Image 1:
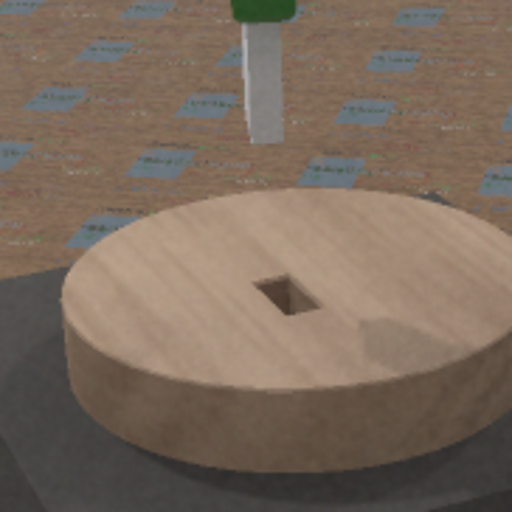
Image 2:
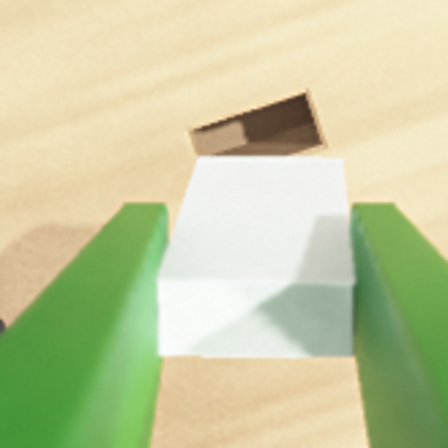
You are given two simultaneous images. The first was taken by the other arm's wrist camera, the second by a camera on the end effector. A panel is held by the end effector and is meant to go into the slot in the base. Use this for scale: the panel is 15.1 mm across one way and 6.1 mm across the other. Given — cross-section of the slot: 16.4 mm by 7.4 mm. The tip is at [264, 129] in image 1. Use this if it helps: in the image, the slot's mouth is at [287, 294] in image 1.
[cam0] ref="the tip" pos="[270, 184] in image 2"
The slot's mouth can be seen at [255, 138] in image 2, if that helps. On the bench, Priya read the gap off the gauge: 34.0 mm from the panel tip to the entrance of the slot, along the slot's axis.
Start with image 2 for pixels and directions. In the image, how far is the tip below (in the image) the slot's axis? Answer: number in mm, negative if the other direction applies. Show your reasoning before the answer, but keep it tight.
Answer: Tip at [270, 184], slot at [255, 138]
Gap along the axis ≈ 34.0 mm
Pushed straight in, it lands at [268, 115]
Its miss has a component of 23.7 px toward the top of the picture
Scale that way ≈ 7.39 px/mm
Offset = 23.7 / 7.39 = 3.2 mm
=> -3.2
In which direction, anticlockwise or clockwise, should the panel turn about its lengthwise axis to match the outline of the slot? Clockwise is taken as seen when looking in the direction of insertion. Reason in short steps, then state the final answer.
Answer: Across its tip, its midline runs from [199, 184] to [341, 185]
Matched to the slot, that would run from [203, 205] to [338, 163]
So it's rolled about 18° clockwise
=> anticlockwise
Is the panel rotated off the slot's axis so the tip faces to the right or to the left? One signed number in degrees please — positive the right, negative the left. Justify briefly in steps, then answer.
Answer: Tip at [270, 184]
30 mm back along its center line: [259, 283]
If it were straight, that would be at [273, 283]
The difference has a component of 14.1 px to the left
At about 12.16 px/mm, that's 14.1 / 12.16 = 1.2 mm
Its rear end leans asin(1.2 / 30) = 2° that way, so its tip points to the right
=> 2
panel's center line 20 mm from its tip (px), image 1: [260, 26]
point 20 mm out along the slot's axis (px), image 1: [284, 200]
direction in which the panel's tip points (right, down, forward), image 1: [0.04, 0.85, 0.52]
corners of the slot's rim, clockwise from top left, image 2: [187, 132], [305, 93], [322, 145], [205, 183]
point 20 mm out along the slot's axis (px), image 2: [254, 179]
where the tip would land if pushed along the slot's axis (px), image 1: [271, 292]
